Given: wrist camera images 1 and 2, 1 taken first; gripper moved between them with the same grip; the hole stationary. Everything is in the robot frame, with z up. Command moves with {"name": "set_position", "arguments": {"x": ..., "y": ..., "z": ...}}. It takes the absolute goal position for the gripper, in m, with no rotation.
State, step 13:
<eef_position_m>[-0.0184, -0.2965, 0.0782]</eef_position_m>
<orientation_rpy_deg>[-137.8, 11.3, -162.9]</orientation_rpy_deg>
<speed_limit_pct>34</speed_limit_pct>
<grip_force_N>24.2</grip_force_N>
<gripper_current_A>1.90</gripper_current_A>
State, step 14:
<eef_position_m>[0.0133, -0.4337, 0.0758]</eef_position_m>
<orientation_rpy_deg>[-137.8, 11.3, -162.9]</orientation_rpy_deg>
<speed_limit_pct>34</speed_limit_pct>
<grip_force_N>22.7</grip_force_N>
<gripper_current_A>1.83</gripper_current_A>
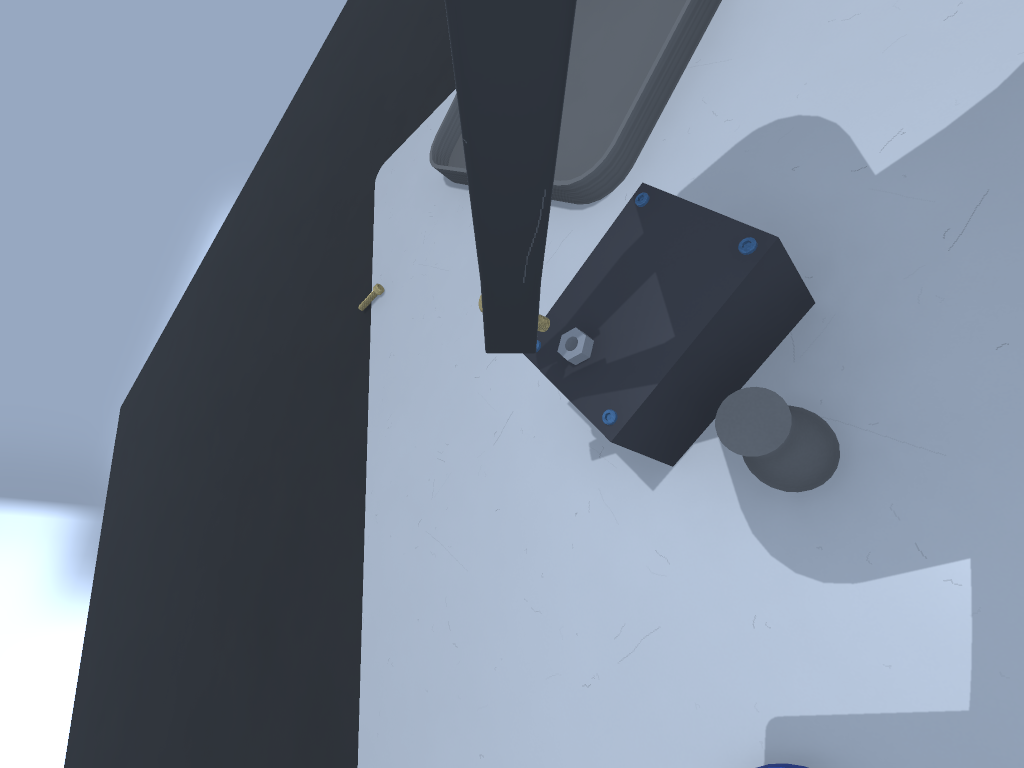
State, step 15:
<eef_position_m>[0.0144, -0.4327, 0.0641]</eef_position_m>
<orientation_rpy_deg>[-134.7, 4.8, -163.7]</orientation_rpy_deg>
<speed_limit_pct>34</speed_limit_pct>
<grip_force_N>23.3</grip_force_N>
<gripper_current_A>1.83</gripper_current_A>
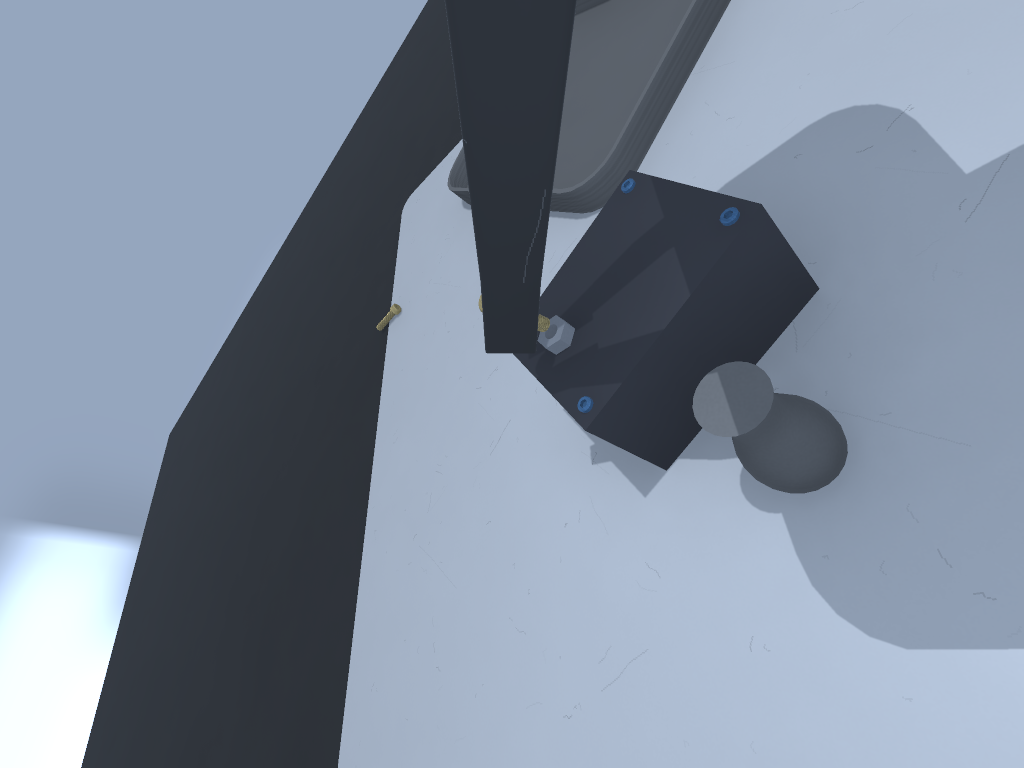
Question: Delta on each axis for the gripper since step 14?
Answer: [0.0011, 0.0010, -0.0117]

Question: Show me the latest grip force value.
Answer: 23.3 N
